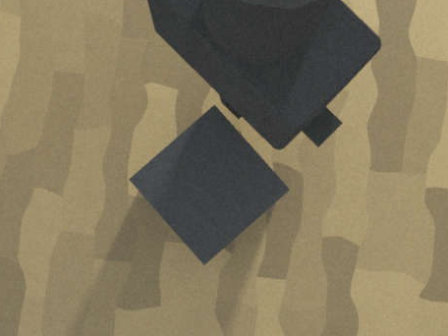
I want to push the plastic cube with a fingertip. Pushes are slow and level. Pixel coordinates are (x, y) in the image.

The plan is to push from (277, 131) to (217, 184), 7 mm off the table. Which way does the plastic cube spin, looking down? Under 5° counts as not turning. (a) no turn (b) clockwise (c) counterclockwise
a
